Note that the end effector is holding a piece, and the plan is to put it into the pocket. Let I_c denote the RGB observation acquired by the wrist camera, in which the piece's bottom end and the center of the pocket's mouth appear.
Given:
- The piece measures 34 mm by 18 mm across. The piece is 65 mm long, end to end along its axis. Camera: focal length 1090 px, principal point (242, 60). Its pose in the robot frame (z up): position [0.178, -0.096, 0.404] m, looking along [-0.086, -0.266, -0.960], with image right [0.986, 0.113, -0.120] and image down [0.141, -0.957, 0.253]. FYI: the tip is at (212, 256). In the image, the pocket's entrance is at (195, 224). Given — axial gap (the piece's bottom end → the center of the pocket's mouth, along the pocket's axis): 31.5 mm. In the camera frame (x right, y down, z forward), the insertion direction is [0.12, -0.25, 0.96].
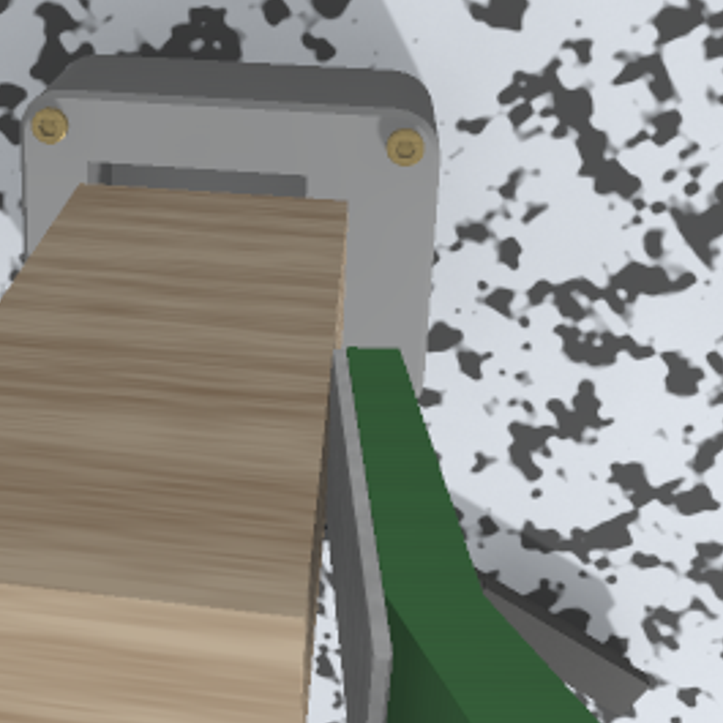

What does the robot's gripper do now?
Swing the piece's tail end 3° toward the camera, pivoting on its tip. Move the piece 4 mm left and 11 mm away from the camera. Then push it straight in.

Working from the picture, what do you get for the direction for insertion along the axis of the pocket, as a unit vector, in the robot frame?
[0.00, 0.00, -1.00]

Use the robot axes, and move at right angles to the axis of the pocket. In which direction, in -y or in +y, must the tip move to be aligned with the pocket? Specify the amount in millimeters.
-y, 10 mm

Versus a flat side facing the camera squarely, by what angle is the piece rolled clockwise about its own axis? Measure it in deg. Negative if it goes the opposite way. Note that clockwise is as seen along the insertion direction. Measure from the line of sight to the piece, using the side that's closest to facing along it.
-17
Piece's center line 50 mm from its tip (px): (115, 535)
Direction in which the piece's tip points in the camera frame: [0.14, -0.30, 0.94]
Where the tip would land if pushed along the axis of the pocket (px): (241, 169)
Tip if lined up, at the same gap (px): (155, 320)
